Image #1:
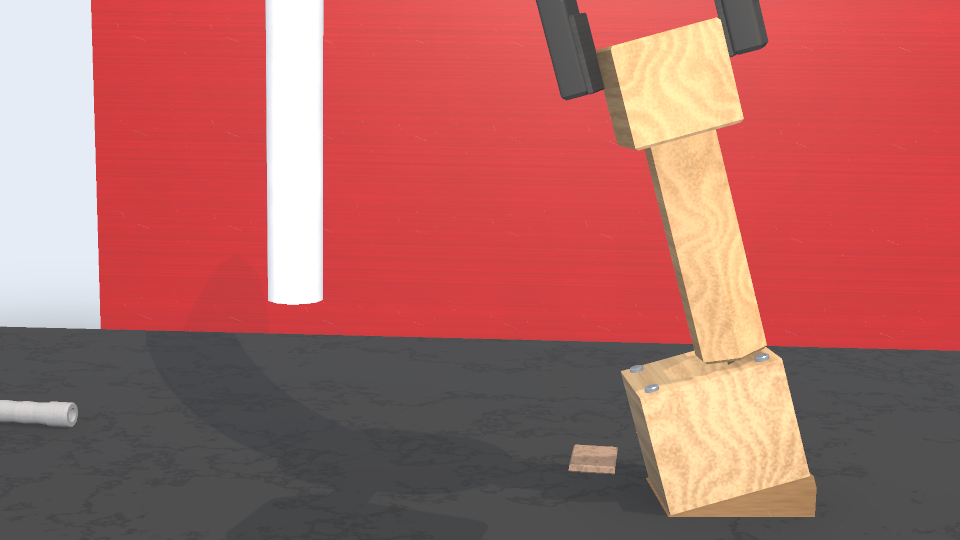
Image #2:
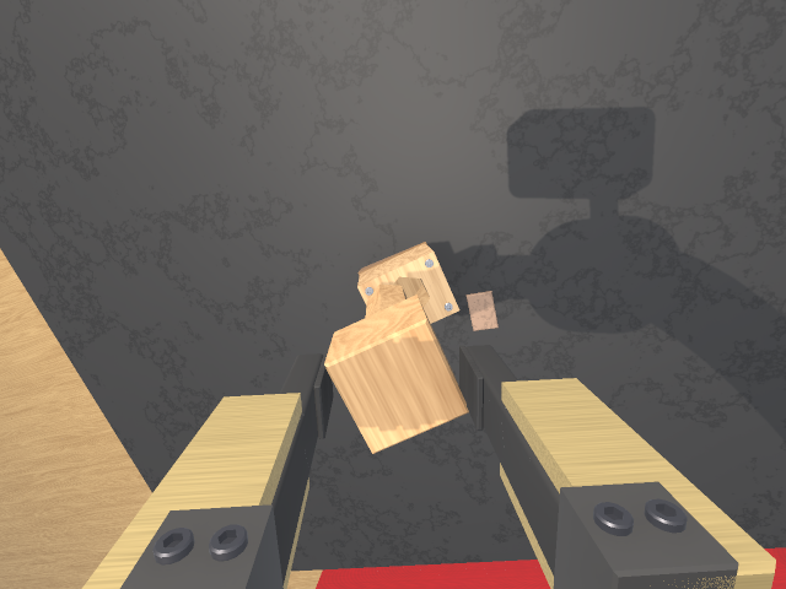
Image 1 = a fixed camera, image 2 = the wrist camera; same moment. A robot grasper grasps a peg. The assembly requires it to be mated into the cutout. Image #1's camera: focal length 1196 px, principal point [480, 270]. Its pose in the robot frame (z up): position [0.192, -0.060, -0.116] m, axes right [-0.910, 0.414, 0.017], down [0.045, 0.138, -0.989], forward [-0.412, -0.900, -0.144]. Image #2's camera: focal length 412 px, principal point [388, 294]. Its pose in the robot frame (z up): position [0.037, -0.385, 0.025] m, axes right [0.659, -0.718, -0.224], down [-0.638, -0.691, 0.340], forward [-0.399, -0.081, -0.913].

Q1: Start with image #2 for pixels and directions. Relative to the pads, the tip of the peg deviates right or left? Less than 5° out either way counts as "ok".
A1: ok
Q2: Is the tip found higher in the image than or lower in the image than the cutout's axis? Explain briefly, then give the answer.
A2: Tip at [388, 302], cutout at [408, 296]
Gap along the axis ≈ 2.1 mm
Pushed straight in, it lands at [388, 302]
Its miss has a component of 5.4 px down in the image
Scale that way ≈ 1.56 px/mm
Offset = 5.4 / 1.56 = 3.5 mm
So: lower
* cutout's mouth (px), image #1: [698, 366]
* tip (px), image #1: [731, 352]
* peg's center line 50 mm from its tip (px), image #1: [699, 220]
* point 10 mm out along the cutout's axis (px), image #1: [691, 340]
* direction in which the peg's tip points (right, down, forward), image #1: [0.26, 0.95, 0.15]
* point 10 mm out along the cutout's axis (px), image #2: [409, 300]
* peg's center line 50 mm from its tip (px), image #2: [391, 328]
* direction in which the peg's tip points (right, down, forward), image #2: [-0.03, -0.23, 0.97]
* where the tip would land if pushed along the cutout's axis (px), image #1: [732, 358]
